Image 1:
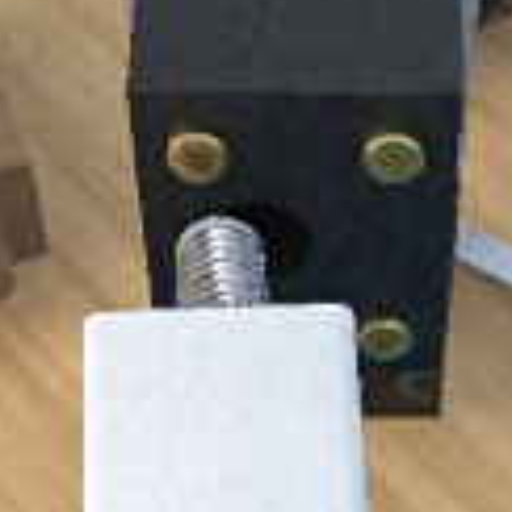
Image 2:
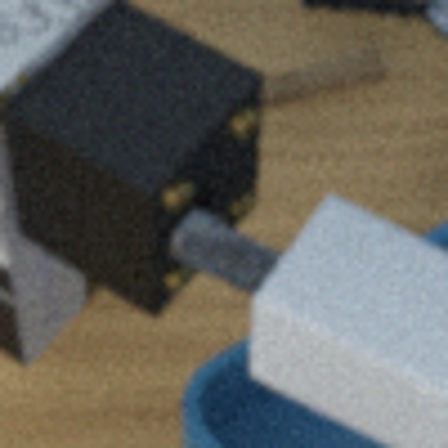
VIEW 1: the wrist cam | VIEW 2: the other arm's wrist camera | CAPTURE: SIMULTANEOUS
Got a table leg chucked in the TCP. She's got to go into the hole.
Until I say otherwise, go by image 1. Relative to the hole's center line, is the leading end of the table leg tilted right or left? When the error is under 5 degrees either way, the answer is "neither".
neither
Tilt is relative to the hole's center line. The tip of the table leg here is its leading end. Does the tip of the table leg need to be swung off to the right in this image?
Yes.
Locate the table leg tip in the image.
[219, 249]
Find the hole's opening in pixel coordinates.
[259, 242]
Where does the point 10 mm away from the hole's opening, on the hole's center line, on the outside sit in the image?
[256, 326]
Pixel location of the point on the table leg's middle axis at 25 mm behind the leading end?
[227, 470]
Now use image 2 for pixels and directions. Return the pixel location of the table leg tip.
[185, 233]
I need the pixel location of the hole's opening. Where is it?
[195, 214]
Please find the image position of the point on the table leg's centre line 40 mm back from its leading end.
[428, 356]
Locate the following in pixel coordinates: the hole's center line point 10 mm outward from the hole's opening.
[251, 246]
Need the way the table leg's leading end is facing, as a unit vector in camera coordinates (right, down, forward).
[-0.86, -0.41, 0.31]
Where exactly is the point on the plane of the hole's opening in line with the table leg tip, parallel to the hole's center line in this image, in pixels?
[181, 230]
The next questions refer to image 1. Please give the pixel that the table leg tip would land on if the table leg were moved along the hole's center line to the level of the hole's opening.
[219, 242]
